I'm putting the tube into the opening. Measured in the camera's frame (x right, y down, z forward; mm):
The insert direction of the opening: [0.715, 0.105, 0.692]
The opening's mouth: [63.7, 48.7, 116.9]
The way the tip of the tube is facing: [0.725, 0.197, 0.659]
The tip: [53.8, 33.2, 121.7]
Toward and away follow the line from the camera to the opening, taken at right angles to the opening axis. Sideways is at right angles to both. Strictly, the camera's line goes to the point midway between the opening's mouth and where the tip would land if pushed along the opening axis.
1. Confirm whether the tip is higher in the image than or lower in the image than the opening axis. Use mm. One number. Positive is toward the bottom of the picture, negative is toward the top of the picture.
-18.2

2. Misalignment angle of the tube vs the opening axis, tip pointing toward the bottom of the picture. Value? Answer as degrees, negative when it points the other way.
5

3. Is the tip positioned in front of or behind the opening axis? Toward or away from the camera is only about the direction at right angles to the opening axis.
behind
